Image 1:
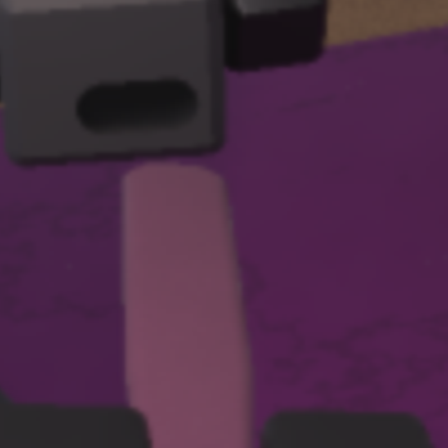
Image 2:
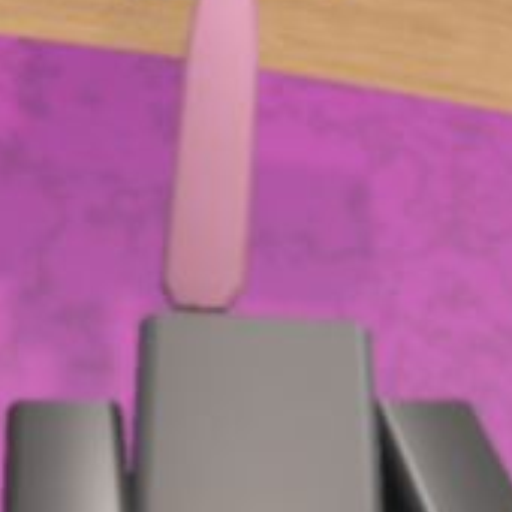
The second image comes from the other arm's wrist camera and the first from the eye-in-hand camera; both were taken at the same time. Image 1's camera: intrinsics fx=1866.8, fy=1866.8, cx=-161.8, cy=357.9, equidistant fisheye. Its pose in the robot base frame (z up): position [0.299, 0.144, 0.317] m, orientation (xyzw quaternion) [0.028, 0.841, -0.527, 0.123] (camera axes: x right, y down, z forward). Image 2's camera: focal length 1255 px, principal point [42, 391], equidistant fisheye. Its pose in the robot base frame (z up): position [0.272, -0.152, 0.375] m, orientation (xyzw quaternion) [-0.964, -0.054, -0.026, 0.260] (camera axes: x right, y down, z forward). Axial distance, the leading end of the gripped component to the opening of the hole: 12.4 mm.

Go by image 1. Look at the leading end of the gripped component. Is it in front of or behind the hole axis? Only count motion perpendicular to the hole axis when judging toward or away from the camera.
behind

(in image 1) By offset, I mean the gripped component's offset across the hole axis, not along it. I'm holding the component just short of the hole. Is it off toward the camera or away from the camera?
It's off away from the camera.

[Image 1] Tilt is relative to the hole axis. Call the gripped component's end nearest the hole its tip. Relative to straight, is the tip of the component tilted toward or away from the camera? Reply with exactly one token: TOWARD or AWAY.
AWAY

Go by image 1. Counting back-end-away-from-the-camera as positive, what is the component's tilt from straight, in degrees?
-2 degrees

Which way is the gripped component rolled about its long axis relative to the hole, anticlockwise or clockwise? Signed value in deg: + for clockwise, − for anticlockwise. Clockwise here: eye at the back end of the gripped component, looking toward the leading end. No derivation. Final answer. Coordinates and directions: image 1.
7

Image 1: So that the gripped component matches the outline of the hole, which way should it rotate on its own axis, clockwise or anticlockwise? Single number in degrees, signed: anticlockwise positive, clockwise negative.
7

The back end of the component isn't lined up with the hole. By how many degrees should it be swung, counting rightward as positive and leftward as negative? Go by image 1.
+3°

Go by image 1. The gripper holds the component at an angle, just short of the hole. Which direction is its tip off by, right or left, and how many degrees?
Right, 3 degrees
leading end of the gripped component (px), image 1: [174, 172]
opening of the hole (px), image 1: [137, 106]
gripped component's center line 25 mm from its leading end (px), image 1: [181, 262]
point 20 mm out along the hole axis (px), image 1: [150, 170]
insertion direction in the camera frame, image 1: [0.07, -0.48, 0.88]
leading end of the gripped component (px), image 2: [199, 311]
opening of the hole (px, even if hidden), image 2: [224, 374]
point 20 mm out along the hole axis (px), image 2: [225, 250]
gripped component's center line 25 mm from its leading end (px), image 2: [211, 171]
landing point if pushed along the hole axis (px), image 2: [197, 389]
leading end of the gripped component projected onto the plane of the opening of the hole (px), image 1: [164, 133]
